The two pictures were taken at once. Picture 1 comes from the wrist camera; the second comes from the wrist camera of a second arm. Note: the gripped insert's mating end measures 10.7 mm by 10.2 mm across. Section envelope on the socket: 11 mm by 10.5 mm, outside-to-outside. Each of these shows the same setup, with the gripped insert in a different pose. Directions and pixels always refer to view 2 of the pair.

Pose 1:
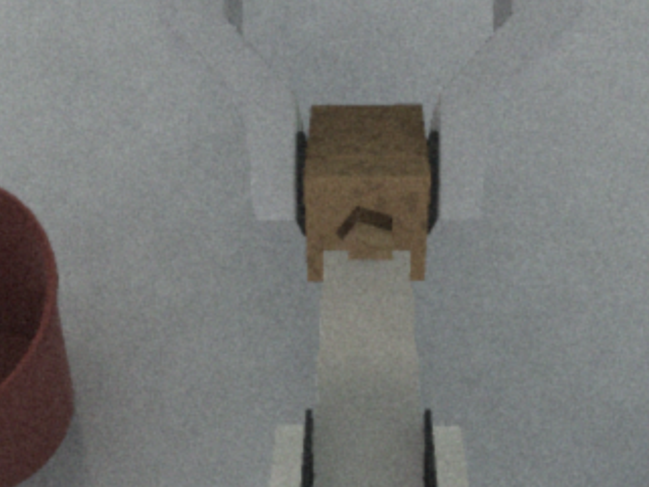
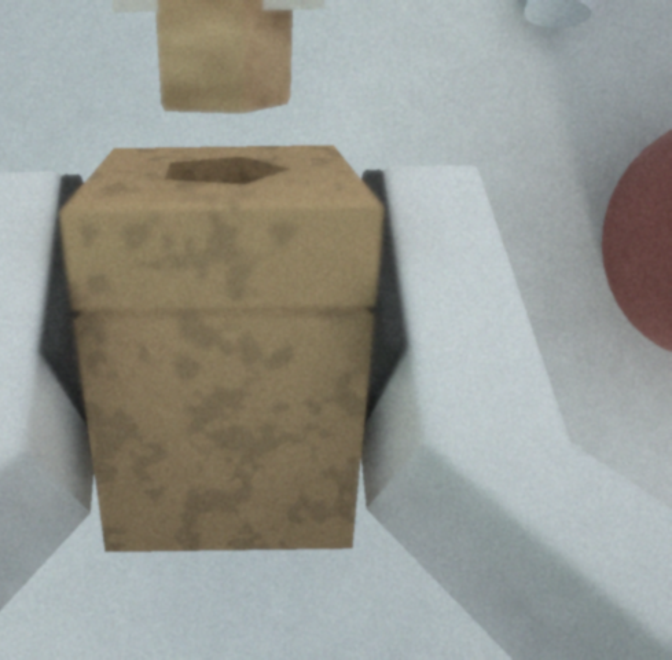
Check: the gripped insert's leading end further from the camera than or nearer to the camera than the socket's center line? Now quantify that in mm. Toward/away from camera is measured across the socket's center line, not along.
0.0 mm
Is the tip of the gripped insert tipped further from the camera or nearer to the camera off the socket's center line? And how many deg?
0°
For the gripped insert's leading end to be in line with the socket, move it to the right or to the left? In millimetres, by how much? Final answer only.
0.0 mm
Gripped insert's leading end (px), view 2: (221, 105)
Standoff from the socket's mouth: 5.2 mm

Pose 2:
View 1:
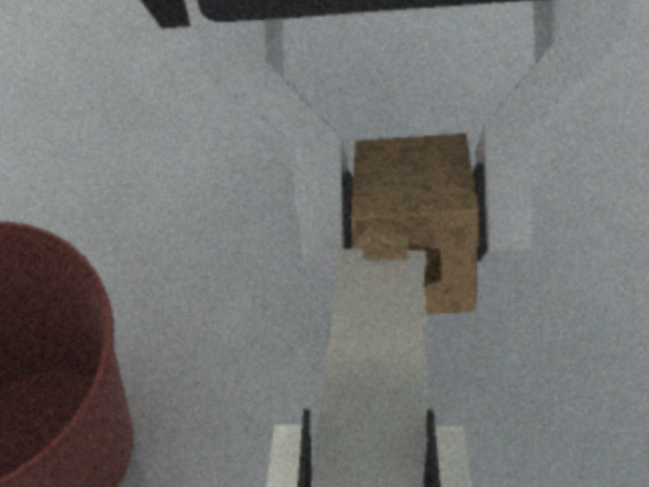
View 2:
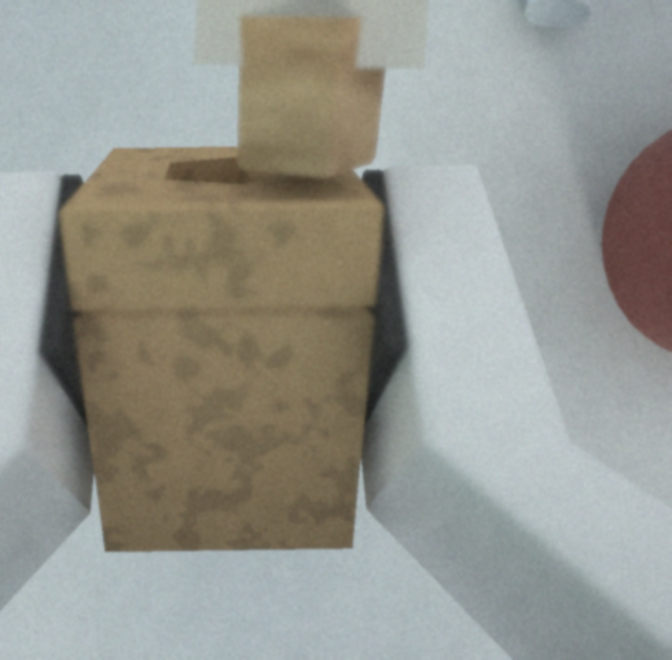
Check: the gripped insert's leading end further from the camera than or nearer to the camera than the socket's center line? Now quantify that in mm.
Nearer, 5.6 mm
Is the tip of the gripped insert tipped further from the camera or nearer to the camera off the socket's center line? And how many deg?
0°
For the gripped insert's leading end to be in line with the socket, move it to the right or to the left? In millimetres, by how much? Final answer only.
Left, 6.2 mm
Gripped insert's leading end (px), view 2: (299, 161)
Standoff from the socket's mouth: 1.8 mm

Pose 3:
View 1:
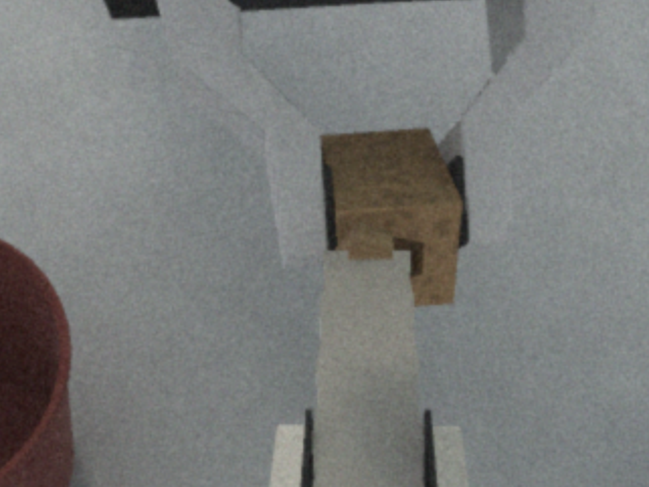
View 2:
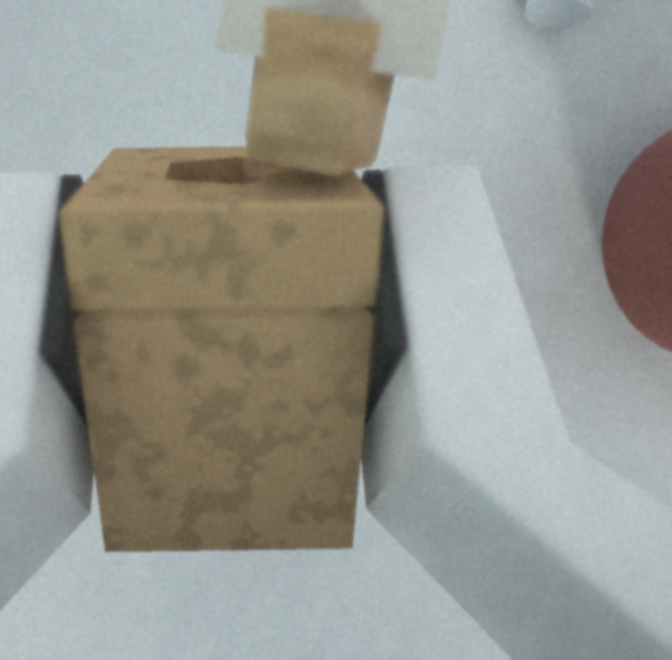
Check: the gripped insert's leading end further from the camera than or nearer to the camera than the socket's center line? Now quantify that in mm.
Nearer, 4.3 mm
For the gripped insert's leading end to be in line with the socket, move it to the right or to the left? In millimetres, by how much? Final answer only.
Left, 6.6 mm
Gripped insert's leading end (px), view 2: (303, 157)
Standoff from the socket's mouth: 1.8 mm

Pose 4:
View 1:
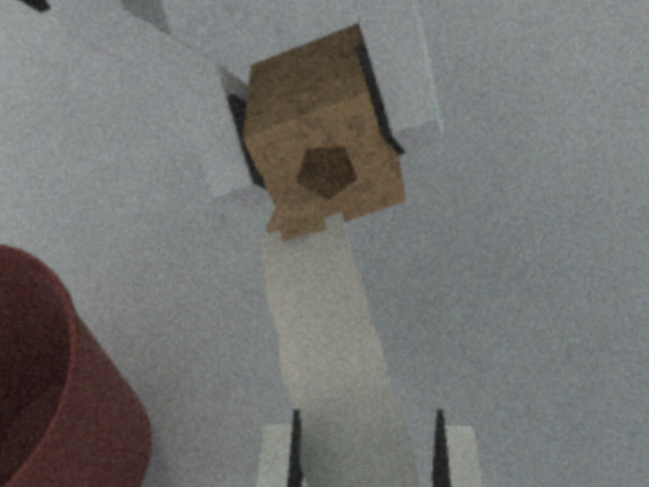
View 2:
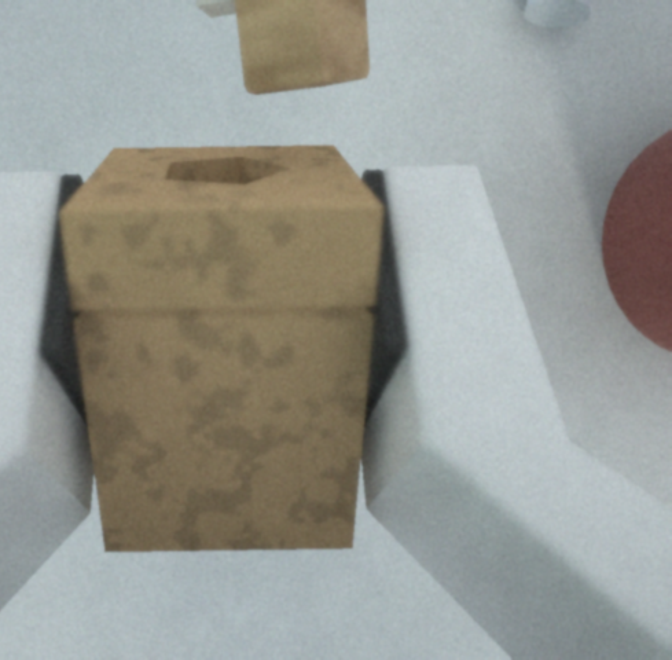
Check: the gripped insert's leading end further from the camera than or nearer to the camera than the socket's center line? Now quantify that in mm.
Further, 3.3 mm
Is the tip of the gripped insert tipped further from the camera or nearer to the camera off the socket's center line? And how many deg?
Nearer, 8°
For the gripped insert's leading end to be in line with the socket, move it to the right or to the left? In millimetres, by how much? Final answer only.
Left, 6.8 mm
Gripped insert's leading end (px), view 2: (302, 87)
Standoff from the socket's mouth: 6.2 mm
